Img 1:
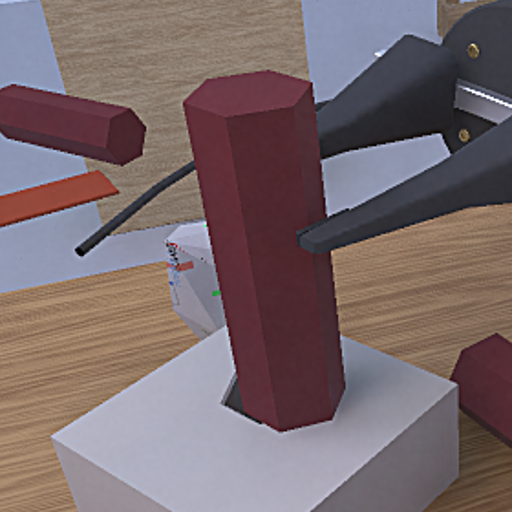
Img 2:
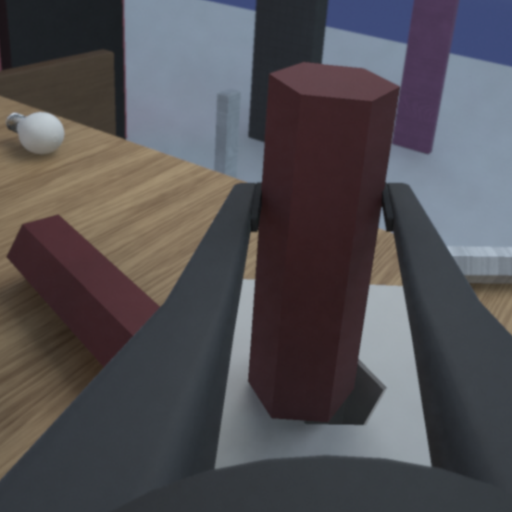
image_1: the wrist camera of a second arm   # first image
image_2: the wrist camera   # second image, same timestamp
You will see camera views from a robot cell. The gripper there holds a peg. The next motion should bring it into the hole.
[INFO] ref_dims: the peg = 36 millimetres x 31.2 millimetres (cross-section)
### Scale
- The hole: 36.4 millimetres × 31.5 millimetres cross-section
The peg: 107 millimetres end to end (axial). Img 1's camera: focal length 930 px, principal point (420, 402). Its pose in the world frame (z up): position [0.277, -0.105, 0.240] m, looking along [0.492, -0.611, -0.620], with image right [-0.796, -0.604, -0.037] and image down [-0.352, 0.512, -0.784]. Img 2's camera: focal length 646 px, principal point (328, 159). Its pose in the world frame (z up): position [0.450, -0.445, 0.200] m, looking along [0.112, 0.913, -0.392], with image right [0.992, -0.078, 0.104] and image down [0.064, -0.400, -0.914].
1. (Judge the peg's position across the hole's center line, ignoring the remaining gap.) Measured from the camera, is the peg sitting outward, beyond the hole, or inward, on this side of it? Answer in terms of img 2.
Inward

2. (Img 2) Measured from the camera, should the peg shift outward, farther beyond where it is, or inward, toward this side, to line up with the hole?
Outward

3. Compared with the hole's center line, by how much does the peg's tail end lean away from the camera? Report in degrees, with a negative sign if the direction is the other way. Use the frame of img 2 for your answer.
0

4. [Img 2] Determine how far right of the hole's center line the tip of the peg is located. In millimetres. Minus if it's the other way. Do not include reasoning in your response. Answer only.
-10.3

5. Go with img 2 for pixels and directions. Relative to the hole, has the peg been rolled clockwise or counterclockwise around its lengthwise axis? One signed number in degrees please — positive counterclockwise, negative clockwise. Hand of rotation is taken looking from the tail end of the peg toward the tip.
-4

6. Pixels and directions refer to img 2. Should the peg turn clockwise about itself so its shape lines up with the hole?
no
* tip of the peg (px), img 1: (295, 399)
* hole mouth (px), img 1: (274, 389)
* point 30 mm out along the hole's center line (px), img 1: (262, 317)
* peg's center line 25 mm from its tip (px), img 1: (286, 339)
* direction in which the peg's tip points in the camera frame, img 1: [0.04, 0.78, 0.62]
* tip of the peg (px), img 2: (301, 385)
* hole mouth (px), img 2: (331, 386)
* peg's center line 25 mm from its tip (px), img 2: (307, 324)
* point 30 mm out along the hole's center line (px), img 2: (341, 314)
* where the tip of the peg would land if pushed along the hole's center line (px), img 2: (301, 385)
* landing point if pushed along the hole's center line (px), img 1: (295, 399)
